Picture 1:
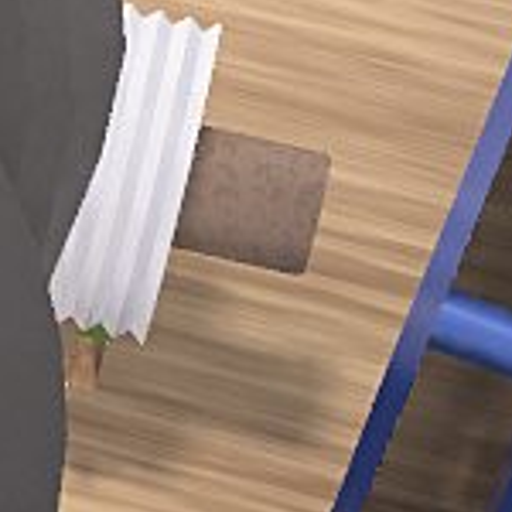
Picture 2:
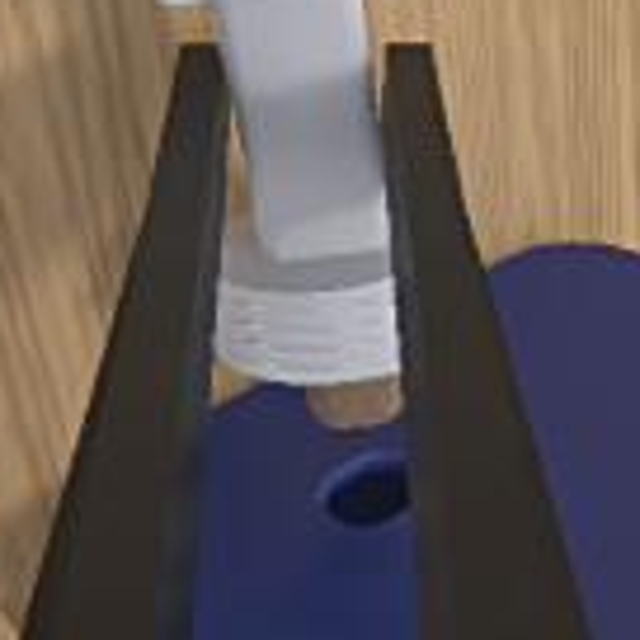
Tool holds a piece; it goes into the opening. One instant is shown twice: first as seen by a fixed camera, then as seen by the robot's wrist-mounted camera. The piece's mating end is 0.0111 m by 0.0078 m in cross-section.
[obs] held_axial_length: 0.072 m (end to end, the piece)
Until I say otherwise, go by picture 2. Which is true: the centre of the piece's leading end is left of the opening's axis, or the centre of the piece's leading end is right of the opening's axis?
Left

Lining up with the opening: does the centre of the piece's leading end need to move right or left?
Right

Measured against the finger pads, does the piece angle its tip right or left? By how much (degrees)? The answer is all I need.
Right, 9°

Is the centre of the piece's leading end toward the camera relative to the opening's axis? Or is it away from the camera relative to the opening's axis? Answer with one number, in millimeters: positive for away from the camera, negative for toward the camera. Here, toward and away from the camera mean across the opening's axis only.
2

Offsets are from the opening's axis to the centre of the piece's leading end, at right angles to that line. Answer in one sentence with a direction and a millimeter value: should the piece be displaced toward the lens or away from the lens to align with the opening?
It should be displaced 2 mm toward the lens.

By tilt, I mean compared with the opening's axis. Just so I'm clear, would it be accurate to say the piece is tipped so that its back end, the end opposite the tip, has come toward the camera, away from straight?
Yes

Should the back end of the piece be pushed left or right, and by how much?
Right, 7°

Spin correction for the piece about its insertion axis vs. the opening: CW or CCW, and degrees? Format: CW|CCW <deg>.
CCW 38
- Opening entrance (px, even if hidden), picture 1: (438,247)
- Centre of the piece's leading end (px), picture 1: (316,215)
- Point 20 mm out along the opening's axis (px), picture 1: (218,164)
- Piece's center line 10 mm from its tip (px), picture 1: (202,189)
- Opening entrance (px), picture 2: (372,488)
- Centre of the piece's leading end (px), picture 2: (358,401)
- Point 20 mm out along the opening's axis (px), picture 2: (372,344)
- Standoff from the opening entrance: 11 mm
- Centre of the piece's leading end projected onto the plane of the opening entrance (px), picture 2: (359,475)
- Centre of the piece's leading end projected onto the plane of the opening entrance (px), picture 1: (434,260)

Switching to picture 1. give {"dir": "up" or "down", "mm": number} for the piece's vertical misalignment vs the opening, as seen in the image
{"dir": "down", "mm": 1}

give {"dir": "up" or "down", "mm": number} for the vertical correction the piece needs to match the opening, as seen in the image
{"dir": "up", "mm": 1}
